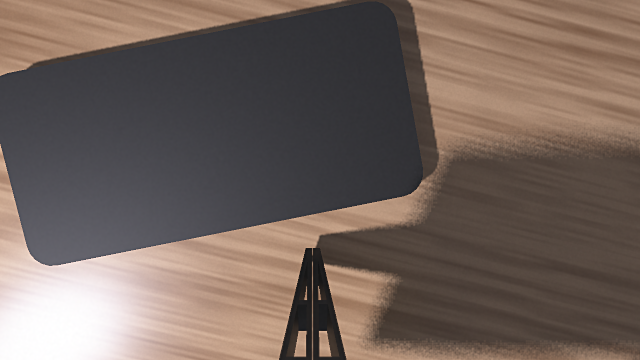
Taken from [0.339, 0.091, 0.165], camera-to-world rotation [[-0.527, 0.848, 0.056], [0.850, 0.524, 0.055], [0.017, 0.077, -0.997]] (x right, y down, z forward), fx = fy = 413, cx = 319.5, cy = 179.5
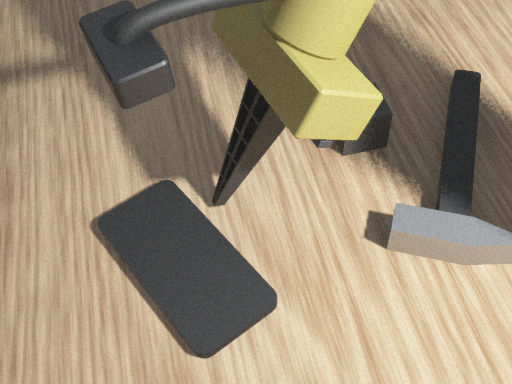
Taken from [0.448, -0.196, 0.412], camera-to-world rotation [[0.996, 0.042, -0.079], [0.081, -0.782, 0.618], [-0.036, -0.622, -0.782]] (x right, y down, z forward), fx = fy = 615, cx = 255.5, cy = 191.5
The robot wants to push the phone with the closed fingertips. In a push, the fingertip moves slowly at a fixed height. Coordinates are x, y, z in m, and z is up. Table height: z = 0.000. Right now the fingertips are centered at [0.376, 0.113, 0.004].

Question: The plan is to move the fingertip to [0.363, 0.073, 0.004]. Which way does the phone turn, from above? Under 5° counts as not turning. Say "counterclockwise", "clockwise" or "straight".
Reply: straight

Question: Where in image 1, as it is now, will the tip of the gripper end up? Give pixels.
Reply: [243, 176]
